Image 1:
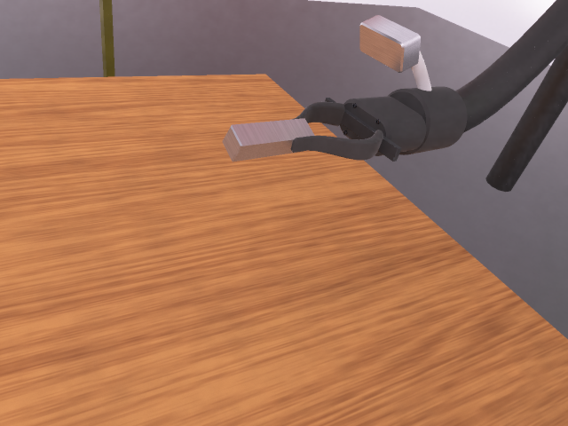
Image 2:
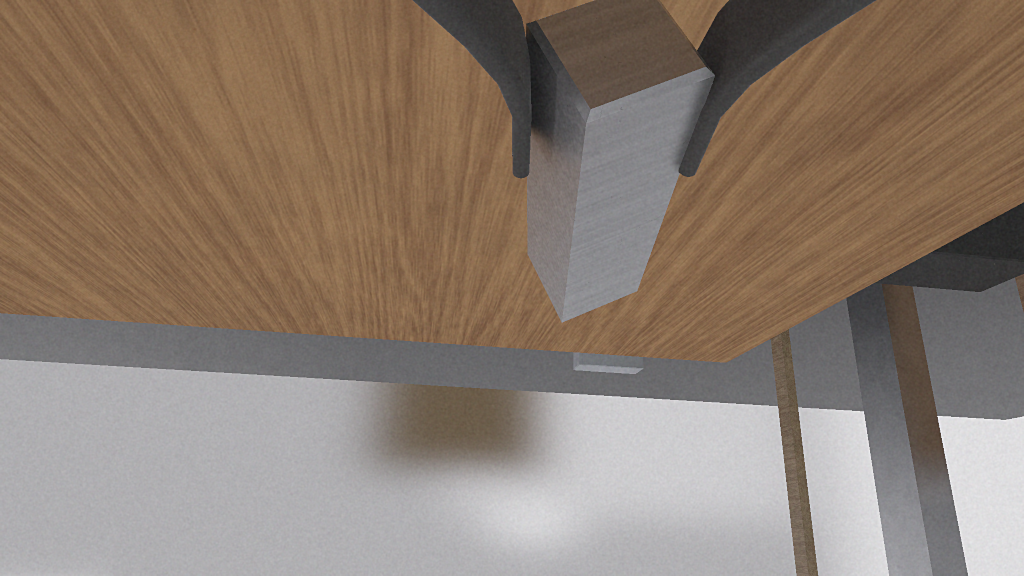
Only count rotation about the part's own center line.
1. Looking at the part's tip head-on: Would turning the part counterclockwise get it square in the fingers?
Yes

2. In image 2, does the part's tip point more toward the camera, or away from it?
Away

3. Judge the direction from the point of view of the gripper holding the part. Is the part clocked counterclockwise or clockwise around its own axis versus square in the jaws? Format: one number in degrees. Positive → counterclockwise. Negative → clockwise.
+23

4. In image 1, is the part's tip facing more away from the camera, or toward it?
Toward
